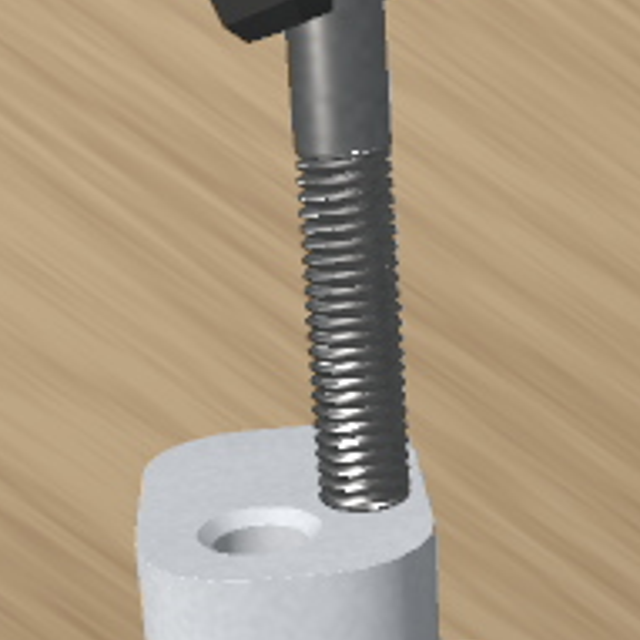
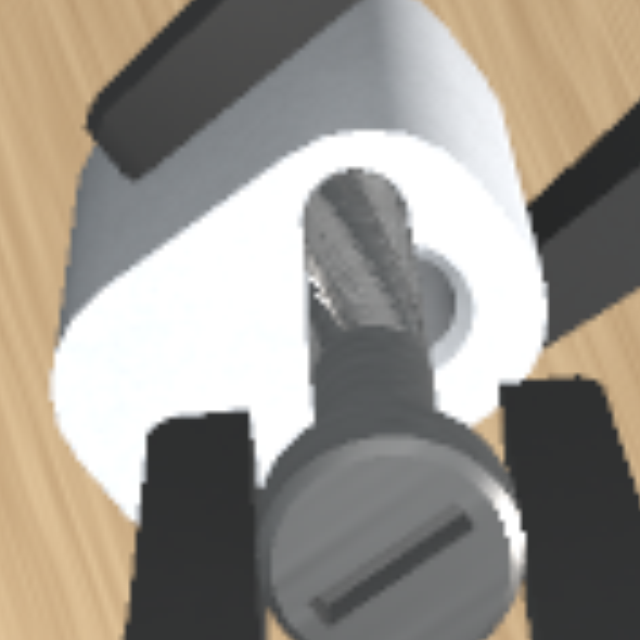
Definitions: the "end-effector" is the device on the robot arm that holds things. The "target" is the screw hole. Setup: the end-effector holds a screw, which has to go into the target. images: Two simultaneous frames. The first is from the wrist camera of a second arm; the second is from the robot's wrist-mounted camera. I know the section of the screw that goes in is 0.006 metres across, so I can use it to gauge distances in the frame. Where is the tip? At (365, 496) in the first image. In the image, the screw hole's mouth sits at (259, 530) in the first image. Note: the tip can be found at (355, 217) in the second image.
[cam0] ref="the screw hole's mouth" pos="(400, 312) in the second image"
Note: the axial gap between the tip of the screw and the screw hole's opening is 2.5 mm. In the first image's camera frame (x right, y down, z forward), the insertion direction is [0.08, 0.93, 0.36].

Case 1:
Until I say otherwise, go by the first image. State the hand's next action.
Shift the screw 6.9 mm to the left and 1.7 mm away from the viewer. Then slide it straight in.
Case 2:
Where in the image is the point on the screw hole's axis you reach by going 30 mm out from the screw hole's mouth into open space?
(219, 61)
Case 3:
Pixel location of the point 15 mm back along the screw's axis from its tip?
(350, 266)
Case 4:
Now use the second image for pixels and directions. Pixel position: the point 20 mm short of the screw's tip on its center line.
(370, 362)
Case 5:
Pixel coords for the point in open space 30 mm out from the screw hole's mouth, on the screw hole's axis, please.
(432, 554)
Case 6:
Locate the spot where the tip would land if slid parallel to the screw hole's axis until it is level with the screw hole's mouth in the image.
(353, 201)
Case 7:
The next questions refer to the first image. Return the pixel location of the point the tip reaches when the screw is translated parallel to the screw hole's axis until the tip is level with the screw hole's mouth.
(367, 532)
